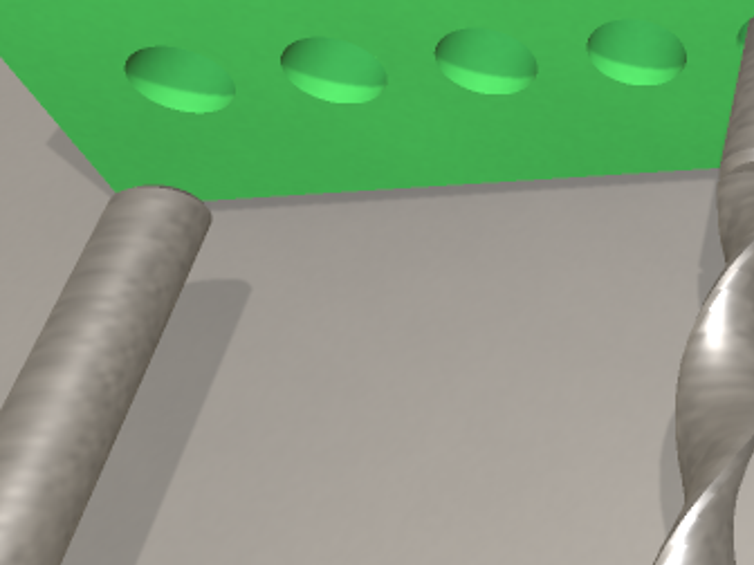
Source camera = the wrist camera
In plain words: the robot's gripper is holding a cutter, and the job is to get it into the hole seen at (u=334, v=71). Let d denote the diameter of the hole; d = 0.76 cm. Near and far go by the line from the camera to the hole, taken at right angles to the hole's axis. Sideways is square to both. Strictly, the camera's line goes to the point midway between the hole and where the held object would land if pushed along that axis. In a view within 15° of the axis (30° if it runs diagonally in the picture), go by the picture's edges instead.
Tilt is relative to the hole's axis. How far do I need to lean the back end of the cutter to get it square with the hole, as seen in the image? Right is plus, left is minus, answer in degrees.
-5°
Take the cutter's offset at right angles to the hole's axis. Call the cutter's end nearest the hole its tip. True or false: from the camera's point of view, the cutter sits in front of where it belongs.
False
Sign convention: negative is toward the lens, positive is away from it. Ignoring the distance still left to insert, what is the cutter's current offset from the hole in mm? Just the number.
6.2
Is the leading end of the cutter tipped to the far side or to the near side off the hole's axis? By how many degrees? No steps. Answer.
Near side, 1°
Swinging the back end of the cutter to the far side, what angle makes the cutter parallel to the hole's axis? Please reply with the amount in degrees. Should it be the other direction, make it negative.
-1
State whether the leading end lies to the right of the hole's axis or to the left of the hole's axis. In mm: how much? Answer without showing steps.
Left, 5.4 mm
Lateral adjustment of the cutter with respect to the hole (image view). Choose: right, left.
Right
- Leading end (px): (164, 205)
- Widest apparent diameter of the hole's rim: 109 px
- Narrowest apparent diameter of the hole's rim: 62 px
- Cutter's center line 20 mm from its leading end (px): (30, 484)
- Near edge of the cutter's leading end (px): (174, 187)
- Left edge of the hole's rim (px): (283, 51)
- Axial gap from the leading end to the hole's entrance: 11.4 mm
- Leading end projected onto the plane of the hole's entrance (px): (236, 88)
